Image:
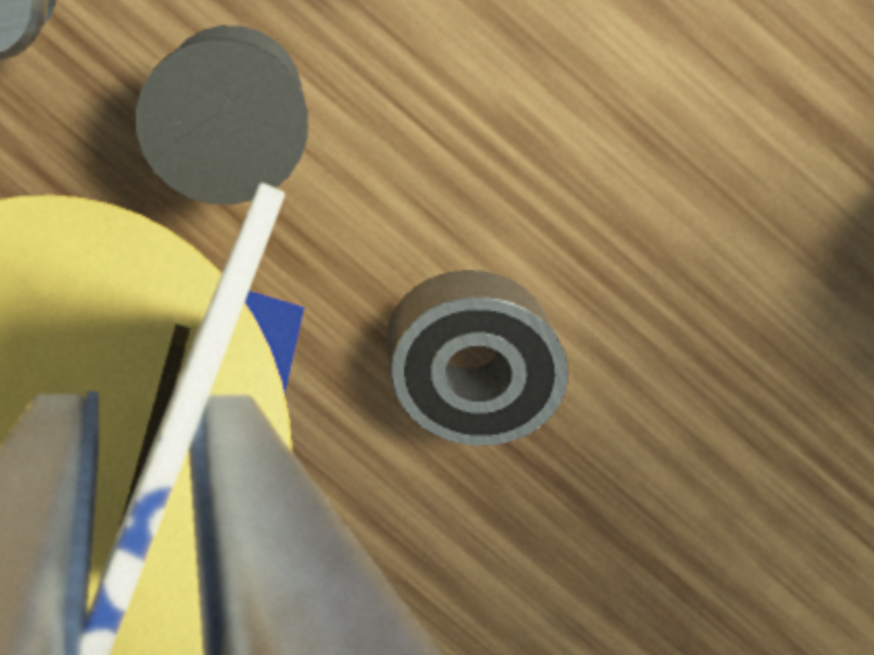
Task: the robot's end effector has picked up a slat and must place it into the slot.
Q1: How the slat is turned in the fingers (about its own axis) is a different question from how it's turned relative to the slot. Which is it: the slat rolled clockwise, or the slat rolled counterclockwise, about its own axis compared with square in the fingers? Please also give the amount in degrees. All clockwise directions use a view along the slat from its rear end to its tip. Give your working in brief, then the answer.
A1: Across its tip, its midline runs from [155, 437] to [168, 443]
Square in the fingers, that would run from [155, 440] to [169, 440]
So it's rolled about 23° clockwise
Answer: 23 degrees clockwise
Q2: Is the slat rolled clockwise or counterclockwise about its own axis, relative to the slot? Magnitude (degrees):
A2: 7 degrees clockwise
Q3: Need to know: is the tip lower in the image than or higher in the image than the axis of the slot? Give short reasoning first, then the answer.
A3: Tip at [162, 440], slot at [147, 455]
Gap along the axis ≈ 2.3 mm
Pushed straight in, it lands at [162, 440]
Its miss has a component of 14.6 px up in the image
Scale that way ≈ 5.76 px/mm
Offset = 14.6 / 5.76 = 2.5 mm
Answer: Higher
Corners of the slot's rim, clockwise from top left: [175, 323], [191, 328], [116, 602], [99, 596]
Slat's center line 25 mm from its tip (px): [165, 437]
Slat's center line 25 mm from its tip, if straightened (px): [165, 437]
